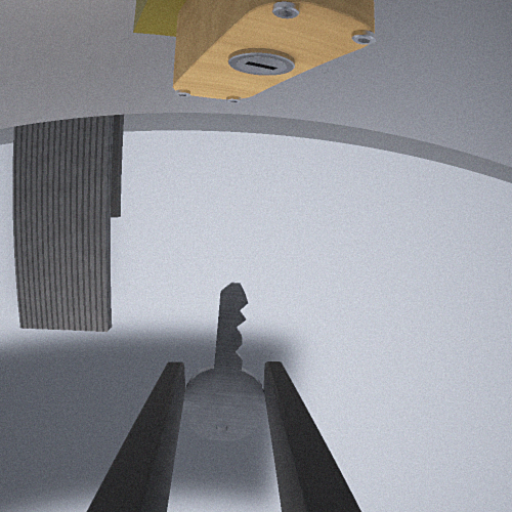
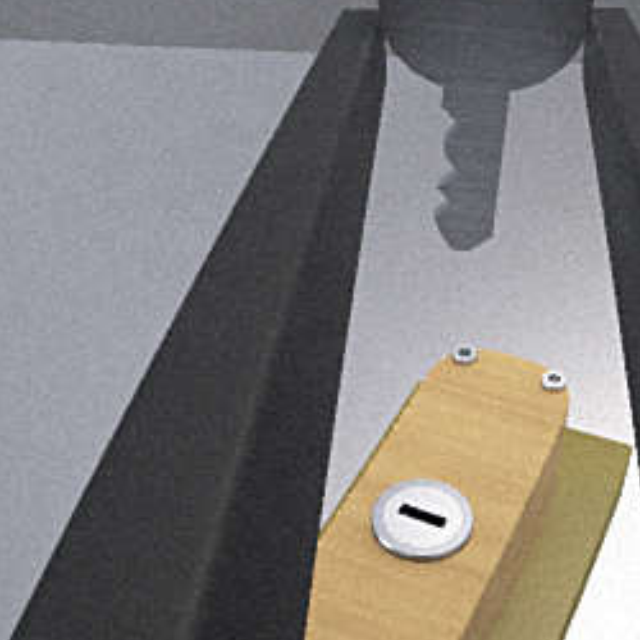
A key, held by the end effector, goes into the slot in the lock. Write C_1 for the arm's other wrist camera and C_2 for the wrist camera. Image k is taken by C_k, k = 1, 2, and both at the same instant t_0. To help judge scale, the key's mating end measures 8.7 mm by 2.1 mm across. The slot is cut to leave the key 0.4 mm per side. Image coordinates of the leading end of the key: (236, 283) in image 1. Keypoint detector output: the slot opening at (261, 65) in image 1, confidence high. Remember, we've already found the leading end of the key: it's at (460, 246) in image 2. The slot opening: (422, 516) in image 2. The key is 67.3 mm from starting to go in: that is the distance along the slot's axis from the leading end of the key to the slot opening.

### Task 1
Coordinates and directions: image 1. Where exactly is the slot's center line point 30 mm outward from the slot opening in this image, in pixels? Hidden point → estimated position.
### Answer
(256, 159)
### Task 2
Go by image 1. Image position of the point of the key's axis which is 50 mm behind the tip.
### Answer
(221, 429)
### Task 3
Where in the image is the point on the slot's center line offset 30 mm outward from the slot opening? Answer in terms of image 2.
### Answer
(426, 410)
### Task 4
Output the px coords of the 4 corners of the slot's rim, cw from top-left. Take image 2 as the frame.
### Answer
(402, 502), (448, 518), (442, 529), (396, 513)
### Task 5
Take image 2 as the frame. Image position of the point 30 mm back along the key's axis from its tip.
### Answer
(478, 64)
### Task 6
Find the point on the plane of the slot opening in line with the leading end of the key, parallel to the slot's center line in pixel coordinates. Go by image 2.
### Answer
(443, 524)
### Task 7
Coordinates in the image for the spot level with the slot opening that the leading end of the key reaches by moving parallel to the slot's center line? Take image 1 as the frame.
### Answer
(248, 62)
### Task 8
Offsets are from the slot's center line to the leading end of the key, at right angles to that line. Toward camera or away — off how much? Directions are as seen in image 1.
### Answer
2.0 mm toward the camera.
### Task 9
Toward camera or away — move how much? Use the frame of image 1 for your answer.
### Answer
2.0 mm away from the camera.
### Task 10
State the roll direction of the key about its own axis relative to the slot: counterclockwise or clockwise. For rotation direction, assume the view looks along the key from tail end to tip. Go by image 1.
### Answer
counterclockwise
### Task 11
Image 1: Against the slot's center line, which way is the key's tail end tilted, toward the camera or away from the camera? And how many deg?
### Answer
toward, 1°
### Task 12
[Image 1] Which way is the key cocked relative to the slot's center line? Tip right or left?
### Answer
right
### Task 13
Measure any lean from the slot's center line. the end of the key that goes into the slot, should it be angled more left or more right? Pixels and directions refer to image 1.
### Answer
left
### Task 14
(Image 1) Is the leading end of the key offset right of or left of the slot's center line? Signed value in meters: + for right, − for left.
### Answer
-0.0039
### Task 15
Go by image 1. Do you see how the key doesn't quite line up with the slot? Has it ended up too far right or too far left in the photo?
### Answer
It's ended up too far left.
